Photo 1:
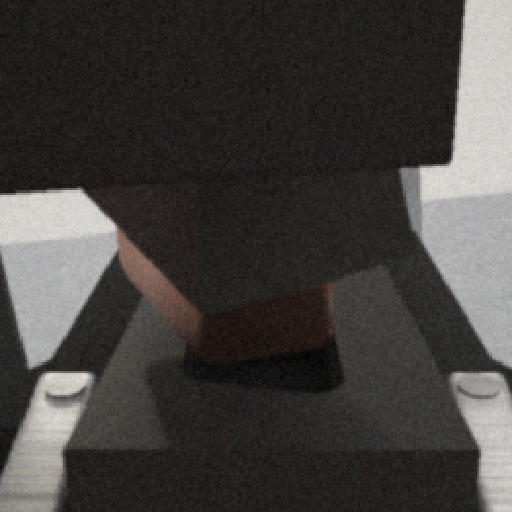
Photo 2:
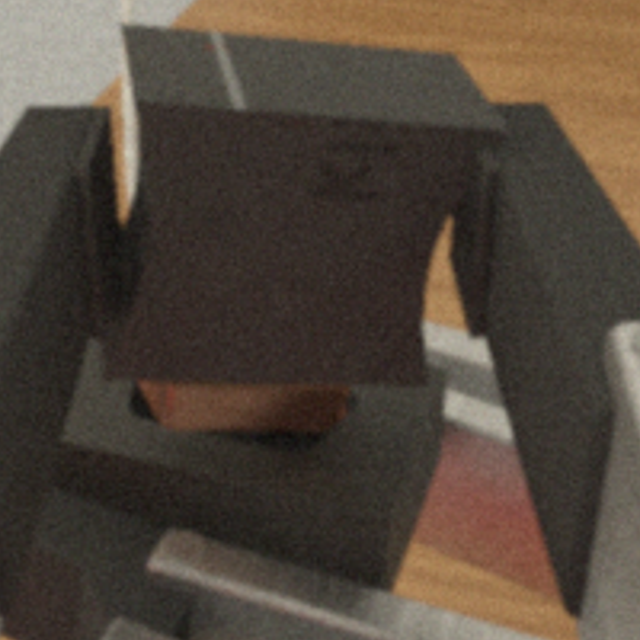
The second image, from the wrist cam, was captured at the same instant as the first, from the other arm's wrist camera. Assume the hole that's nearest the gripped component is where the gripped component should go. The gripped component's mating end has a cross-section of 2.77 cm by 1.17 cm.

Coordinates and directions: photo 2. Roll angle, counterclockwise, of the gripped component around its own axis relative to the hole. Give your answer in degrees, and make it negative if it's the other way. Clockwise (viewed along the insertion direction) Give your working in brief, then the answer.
Across its tip, its midline runs from (142, 398) to (341, 401)
Matched to the hole, that would run from (152, 365) to (339, 436)
So it's rolled about 30° counterclockwise
=> +30
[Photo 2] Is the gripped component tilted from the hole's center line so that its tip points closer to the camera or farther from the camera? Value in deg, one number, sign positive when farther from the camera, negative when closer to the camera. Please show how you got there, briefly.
If it were straight, the gripped component would be seen about 53° from end-on
It's seen about 50° from end-on
Its back end leans 53 - 50 = 3° closer to the camera, so its tip points farther from the camera
=> +3
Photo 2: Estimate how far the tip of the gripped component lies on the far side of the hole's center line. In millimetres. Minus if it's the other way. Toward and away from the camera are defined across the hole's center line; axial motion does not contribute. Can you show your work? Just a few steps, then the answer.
Photo 2: tip at (243, 400), hole at (235, 401)
Photo 1: tip at (210, 297), hole at (262, 328)
Let g be the gap along the axis, d the offset away from photo 2's camera, and s the offset to the right in photo 2
s ≈ 1.1 mm
In photo 2 it looks 0.1 mm out along the axis: 0.8 g + 0.6 d = 0.1
In photo 1 it looks -5.3 mm across the axis (right is positive): 0.93 d + 0.37 s = -5.3
Solving: g = 4.7 mm, d = -6.1 mm
=> -6.1
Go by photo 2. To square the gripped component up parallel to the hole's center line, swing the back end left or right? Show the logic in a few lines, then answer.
Tip at (243, 400)
30 mm back along its center line: (285, 195)
If it were straight, that would be at (238, 184)
The difference has a component of 46.9 px right
At about 8.94 px/mm, that's 46.9 / 8.94 = 5.2 mm
Its back end leans asin(5.2 / 30) = 10° that way, so its tip points left
=> left
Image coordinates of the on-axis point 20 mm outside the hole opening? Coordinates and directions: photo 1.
(261, 139)
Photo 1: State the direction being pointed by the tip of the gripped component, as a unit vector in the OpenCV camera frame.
[-0.01, 0.86, 0.50]
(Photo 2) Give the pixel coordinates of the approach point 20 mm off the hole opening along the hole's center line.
(230, 270)
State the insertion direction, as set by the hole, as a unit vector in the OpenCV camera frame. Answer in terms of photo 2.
[0.01, 0.87, 0.49]
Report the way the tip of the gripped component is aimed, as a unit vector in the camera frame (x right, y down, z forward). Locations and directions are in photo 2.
[-0.16, 0.83, 0.53]
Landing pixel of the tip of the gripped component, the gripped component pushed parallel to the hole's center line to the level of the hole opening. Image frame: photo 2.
(244, 430)
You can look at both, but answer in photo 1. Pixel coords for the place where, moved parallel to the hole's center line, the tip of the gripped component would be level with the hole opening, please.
(211, 340)
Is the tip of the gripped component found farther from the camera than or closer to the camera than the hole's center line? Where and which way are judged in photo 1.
closer
